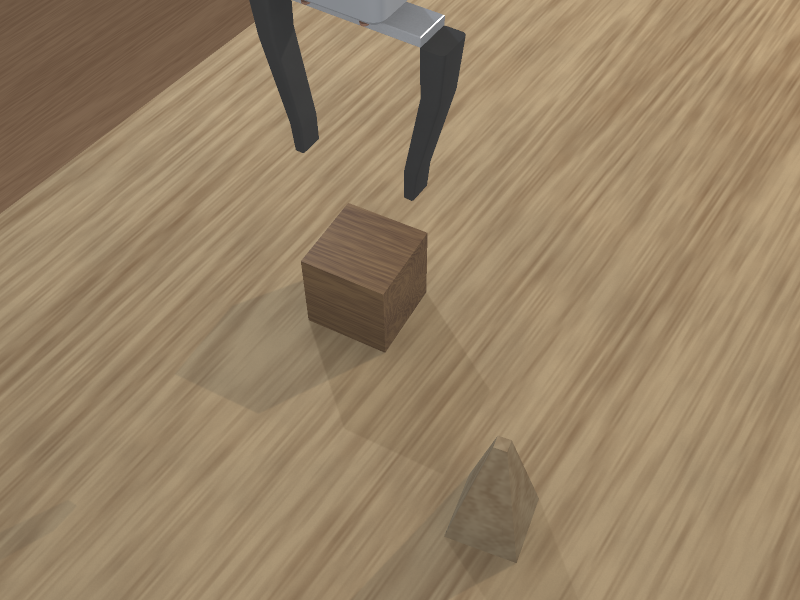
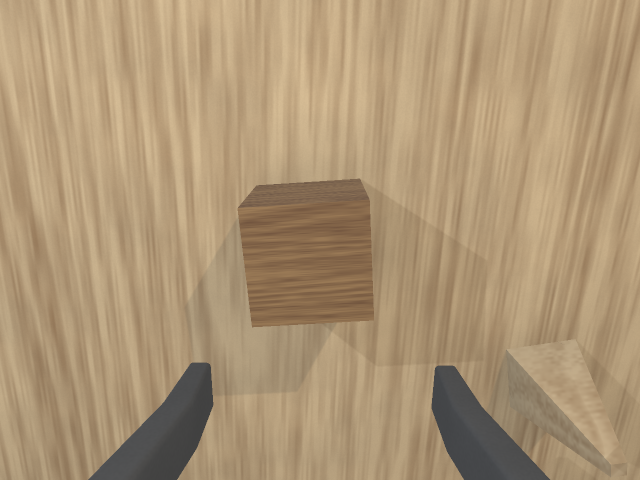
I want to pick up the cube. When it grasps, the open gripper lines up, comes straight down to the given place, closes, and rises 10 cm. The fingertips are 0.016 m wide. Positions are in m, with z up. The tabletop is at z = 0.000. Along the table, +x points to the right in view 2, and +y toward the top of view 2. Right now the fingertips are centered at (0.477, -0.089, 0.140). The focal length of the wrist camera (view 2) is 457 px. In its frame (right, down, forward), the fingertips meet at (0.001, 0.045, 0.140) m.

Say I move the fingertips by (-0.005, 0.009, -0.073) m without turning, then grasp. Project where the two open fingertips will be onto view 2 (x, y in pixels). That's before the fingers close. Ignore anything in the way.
(237, 274) and (386, 276)

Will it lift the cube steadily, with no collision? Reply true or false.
false

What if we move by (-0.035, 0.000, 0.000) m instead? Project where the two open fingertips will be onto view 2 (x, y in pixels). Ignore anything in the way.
(99, 384) and (319, 387)

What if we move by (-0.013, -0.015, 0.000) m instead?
(173, 425) and (387, 428)

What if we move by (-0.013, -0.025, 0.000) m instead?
(177, 452) and (387, 455)

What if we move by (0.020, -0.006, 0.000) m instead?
(277, 401) and (496, 404)

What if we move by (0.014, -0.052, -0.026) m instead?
(272, 459) and (444, 461)

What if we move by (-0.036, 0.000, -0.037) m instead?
(142, 328) and (318, 331)
